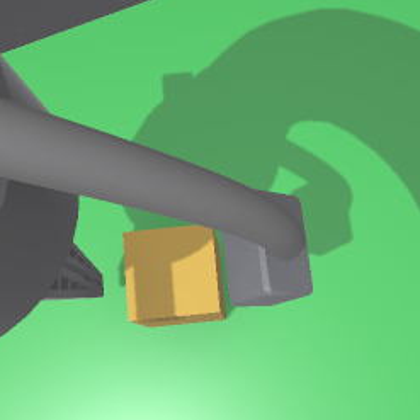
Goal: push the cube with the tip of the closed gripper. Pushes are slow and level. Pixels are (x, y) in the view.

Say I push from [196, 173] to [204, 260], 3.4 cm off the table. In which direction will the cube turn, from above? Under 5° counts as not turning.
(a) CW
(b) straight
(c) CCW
a
